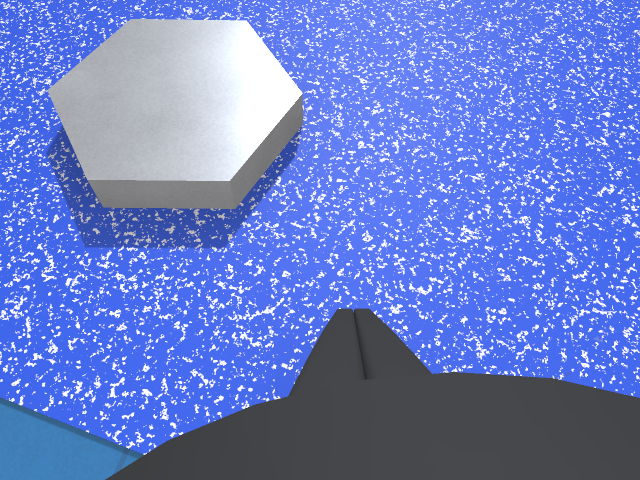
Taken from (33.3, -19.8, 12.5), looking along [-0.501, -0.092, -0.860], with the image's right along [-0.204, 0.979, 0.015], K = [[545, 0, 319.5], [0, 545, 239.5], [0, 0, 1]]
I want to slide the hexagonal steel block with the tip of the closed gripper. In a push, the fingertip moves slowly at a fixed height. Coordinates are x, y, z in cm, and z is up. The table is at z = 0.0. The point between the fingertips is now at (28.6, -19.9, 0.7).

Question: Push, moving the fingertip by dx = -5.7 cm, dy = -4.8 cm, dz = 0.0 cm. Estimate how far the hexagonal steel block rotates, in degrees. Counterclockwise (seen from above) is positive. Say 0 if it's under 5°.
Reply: 12
